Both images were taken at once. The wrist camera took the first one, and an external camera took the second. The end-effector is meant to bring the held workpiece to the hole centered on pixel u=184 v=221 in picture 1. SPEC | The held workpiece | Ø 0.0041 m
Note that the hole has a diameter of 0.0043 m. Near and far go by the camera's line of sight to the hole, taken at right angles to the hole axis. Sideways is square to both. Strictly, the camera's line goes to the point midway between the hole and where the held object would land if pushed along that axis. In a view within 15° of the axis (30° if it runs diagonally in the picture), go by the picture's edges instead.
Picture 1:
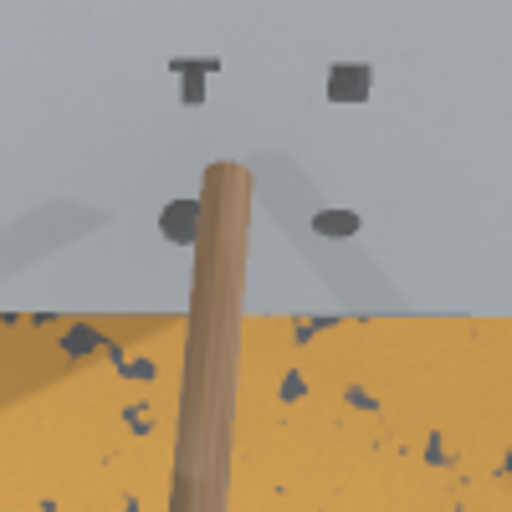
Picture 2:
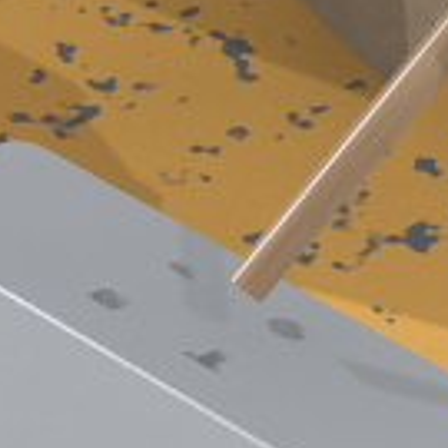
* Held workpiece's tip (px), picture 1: (227, 177)
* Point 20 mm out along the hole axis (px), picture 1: (220, 336)
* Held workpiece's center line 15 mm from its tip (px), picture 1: (213, 330)
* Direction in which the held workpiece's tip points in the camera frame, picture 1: [0.18, -0.73, 0.66]
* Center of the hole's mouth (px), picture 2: (289, 329)
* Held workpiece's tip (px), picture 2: (244, 289)
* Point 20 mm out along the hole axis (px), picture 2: (343, 151)
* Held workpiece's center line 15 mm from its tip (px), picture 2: (342, 170)
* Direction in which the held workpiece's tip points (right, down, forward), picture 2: [-0.61, 0.78, 0.17]
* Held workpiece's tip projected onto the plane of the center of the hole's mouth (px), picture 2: (231, 332)
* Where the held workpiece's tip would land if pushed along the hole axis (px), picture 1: (218, 153)
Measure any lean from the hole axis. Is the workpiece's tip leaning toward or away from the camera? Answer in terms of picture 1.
It's leaning toward the camera.
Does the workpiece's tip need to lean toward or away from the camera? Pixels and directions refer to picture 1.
It needs to lean away from the camera.
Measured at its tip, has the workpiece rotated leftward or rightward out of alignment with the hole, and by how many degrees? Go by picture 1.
Rightward, 19°
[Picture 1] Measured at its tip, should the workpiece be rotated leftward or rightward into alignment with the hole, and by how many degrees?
Leftward, 19°
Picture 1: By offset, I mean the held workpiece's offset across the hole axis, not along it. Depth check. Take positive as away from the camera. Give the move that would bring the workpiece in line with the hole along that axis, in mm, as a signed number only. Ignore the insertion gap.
+5.0
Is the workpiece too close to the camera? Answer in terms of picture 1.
Yes.
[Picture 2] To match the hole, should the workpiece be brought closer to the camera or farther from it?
Farther
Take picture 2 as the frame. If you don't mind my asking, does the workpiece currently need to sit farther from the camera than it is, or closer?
farther
